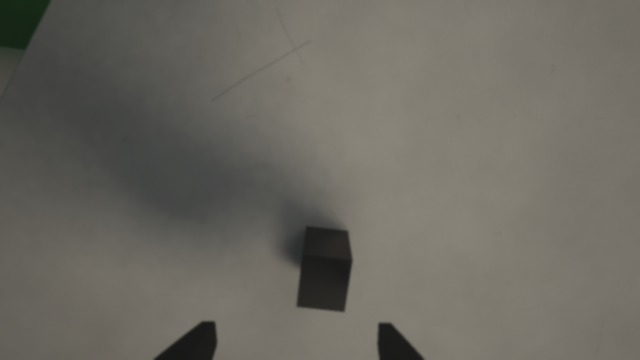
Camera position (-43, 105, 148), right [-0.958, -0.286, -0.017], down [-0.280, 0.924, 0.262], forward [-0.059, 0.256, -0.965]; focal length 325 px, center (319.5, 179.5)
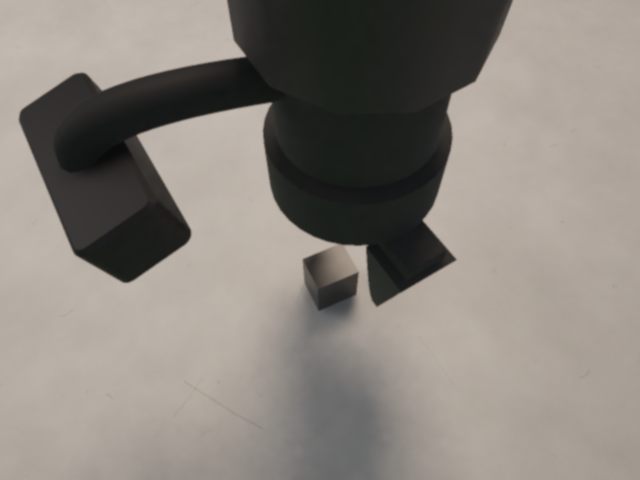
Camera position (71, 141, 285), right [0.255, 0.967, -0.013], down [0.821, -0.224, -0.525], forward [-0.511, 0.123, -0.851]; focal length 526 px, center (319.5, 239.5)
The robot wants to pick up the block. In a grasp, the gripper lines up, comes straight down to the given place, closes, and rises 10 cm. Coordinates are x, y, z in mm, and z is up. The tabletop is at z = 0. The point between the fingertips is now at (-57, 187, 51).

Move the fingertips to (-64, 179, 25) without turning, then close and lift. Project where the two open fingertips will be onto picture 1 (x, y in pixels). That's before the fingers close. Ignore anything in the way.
(255, 277) and (388, 278)

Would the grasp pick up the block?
Yes.

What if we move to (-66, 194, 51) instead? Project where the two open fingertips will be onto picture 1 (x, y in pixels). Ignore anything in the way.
(235, 353) and (393, 355)

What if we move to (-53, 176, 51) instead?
(210, 304) and (376, 305)

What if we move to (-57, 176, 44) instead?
(229, 294) and (384, 295)

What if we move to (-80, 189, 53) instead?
(274, 357) and (436, 359)

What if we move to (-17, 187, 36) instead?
(130, 278) and (274, 279)

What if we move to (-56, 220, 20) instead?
(220, 339) and (340, 340)
